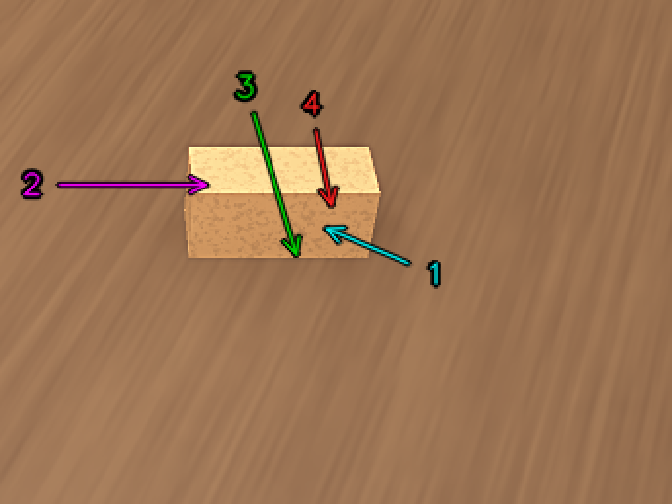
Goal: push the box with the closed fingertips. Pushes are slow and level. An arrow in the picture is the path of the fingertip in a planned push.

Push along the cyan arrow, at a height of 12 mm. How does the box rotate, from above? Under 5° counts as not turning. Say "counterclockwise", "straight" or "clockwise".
counterclockwise
